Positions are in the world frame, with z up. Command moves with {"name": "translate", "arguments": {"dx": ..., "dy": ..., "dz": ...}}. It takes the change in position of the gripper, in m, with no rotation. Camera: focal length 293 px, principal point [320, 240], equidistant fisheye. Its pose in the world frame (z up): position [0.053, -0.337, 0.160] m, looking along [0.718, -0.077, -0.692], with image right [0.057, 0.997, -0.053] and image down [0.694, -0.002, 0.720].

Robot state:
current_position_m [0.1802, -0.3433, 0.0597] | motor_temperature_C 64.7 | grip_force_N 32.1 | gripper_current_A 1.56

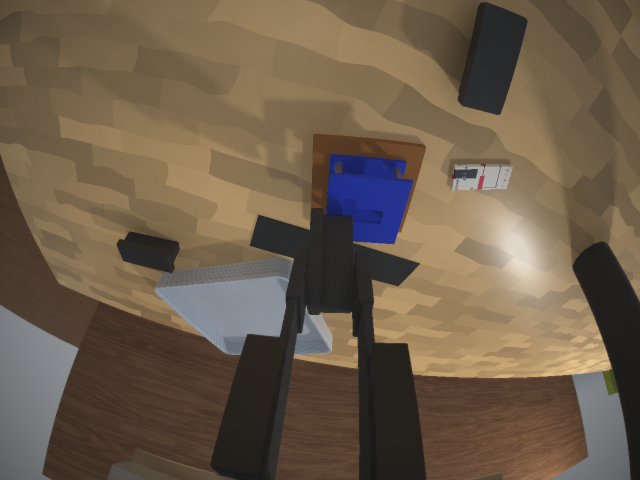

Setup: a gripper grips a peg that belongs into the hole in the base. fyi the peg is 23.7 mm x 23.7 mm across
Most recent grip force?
32.1 N
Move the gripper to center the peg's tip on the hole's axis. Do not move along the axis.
{"name": "translate", "arguments": {"dx": 0.0015, "dy": 0.0183, "dz": 0.0000}}
